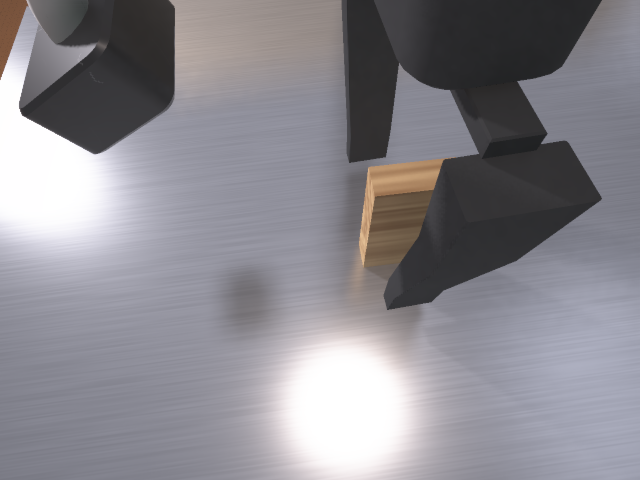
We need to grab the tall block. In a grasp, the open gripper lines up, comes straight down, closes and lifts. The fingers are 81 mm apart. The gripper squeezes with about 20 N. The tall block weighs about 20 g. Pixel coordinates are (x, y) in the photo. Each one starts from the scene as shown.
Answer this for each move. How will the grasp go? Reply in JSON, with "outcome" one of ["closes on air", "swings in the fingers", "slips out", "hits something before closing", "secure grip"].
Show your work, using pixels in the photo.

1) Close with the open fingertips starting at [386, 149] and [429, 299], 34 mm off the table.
Way in: clear.
The fingers overlap it by 33 mm from their tips.
Width at the pads: 13 mm
Once gripped, the pads press on it head-on.
Weight: about 20 g
Center of mass: [403, 220], 1 mm horizontally from the middle of where it's gripped
The pads can hold that.
Answer: {"outcome": "secure grip"}

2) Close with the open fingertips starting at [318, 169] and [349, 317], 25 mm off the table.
Way in: clear.
Between the pads: nothing. They close 4 mm to the side of it.
Answer: {"outcome": "closes on air"}

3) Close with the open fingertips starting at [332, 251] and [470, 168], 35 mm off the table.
Way in: clear.
The fingers overlap it by 32 mm from their tips.
Width at the pads: 37 mm
Once gripped, the pads press on it head-on.
Weight: about 20 g
Center of mass: [403, 220], 4 mm horizontally from the middle of where it's gripped
The pads can hold that.
Answer: {"outcome": "secure grip"}

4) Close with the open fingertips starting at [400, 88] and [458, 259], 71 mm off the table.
Way in: clear.
Between the pads: nothing. They close 5 mm short of it.
Answer: {"outcome": "closes on air"}

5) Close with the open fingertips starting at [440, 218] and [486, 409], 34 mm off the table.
Way in: a finger hits the tall block at [427, 163].
Answer: {"outcome": "hits something before closing"}

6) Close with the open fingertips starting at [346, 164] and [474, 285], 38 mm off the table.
Way in: clear.
The fingers overlap it by 29 mm from their tips.
Width at the pads: 27 mm
Once gripped, the pads press on it head-on.
Weight: about 20 g
Center of mass: [403, 220], 2 mm horizontally from the middle of where it's gripped
The pads can hold that.
Answer: {"outcome": "secure grip"}

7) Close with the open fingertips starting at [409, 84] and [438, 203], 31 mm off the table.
Way in: a finger hits the tall block at [431, 160].
Answer: {"outcome": "hits something before closing"}
